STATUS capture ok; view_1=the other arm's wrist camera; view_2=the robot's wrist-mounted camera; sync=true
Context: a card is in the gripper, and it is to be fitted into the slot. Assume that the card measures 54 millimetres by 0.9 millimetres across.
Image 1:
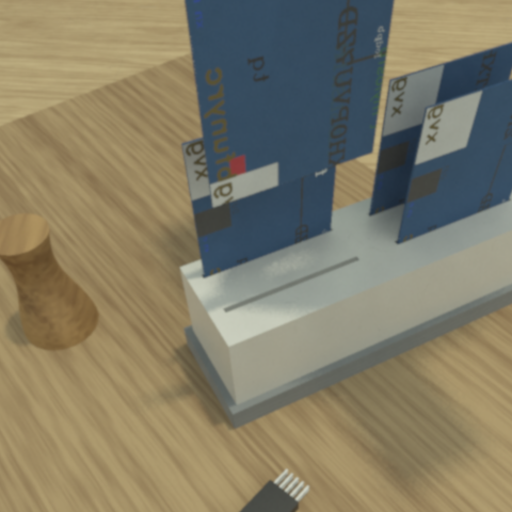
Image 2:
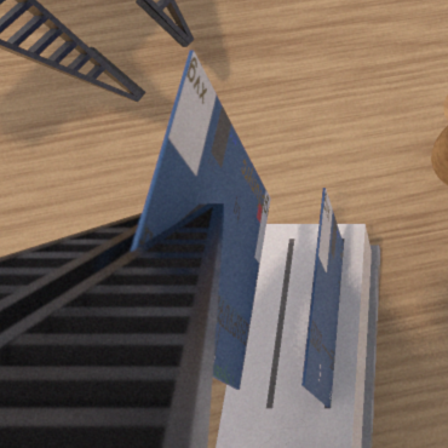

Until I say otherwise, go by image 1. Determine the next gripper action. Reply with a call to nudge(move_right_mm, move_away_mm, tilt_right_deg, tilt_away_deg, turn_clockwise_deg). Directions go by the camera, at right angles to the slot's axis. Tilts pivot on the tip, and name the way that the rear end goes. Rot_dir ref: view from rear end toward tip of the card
nudge(-0.1, 0.0, 0, 0, 0)
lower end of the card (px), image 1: x=295, y=178
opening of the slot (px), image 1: x=293, y=283
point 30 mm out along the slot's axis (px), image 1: x=294, y=214
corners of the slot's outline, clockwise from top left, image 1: x=223, y=308, x=356, y=256, x=359, y=260, x=226, y=312
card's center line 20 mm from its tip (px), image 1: x=296, y=111
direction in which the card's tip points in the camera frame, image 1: [0.03, 0.56, 0.83]
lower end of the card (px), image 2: x=255, y=285
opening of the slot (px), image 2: x=281, y=316
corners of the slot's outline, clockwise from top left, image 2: x=289, y=238, x=294, y=238, x=272, y=408, x=265, y=408
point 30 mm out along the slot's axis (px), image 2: x=264, y=295
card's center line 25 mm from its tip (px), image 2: x=235, y=260
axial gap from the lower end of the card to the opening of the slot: 42.6 mm
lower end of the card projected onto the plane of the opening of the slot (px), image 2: x=281, y=316
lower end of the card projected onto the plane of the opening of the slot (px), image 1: x=293, y=283

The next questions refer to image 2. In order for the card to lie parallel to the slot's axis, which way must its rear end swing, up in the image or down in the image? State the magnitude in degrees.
0°

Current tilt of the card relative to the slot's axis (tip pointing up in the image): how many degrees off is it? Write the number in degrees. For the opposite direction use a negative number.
0
